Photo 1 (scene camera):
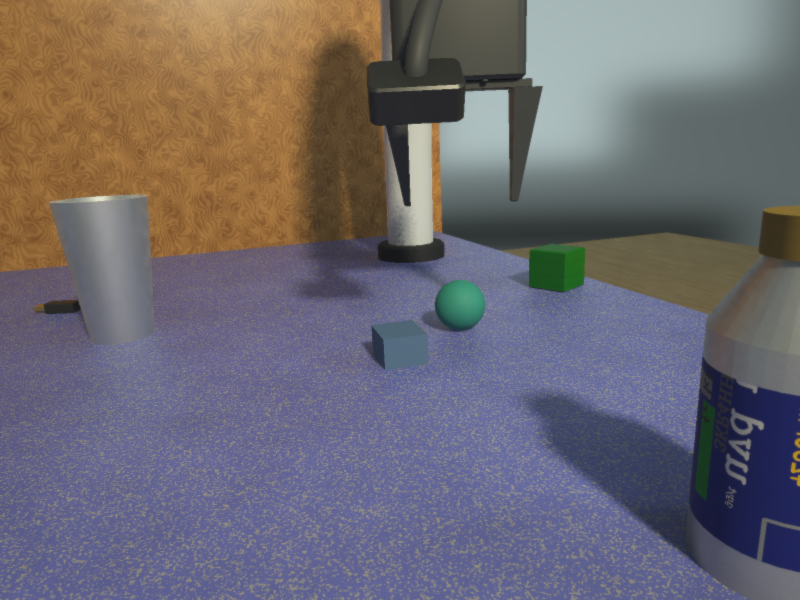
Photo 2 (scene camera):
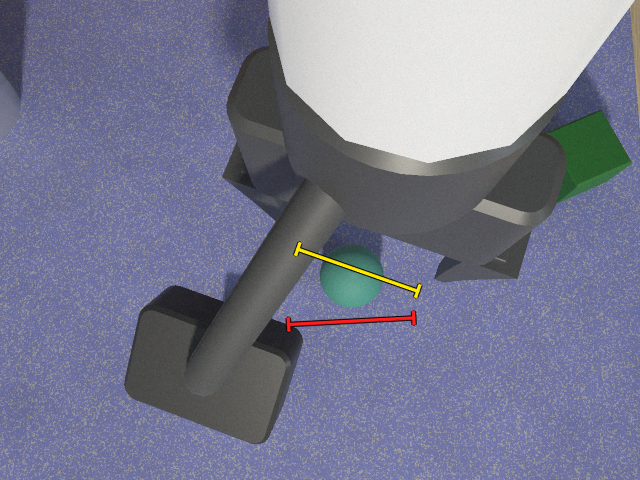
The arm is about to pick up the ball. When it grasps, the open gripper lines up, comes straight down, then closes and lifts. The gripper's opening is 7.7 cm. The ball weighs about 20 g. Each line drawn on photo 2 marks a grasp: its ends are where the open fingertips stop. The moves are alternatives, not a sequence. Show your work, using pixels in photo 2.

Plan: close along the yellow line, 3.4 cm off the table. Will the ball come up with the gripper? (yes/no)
Open fingertips: (297, 249) and (417, 291)
Way in: clear.
The fingers overlap it by 0.6 cm from their tips.
They meet a corner or a slope.
That's too steep for friction to hold.
Answer: no

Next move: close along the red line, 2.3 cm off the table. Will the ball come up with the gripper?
Open fingertips: (288, 324) and (413, 317)
Way in: clear.
Between the pads: nothing. They close 0.5 cm to the side of it.
Answer: No
